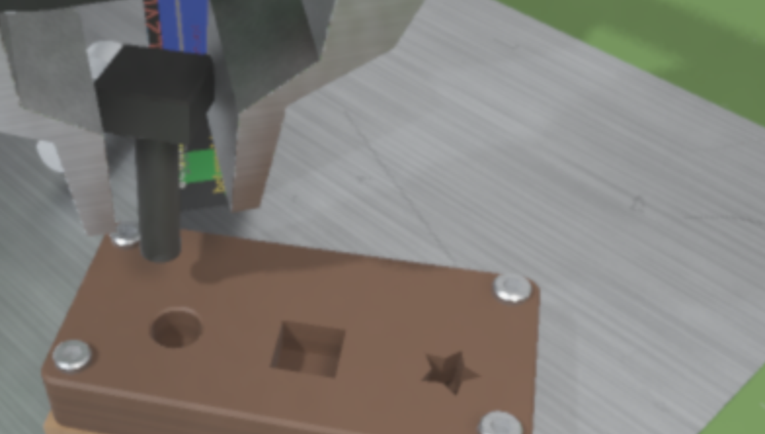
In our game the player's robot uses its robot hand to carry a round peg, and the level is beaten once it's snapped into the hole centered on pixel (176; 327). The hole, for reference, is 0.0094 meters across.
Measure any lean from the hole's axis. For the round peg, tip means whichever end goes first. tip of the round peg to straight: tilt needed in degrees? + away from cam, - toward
+5.4°
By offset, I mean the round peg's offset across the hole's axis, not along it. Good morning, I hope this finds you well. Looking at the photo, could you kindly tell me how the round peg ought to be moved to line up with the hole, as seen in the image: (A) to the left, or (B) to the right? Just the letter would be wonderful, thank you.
B
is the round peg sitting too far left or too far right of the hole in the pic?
too far left
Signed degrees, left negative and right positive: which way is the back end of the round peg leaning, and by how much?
+3.3°
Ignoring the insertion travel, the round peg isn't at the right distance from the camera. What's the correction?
Bring it closer to the camera.
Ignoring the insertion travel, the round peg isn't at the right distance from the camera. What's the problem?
It's too far from the camera.
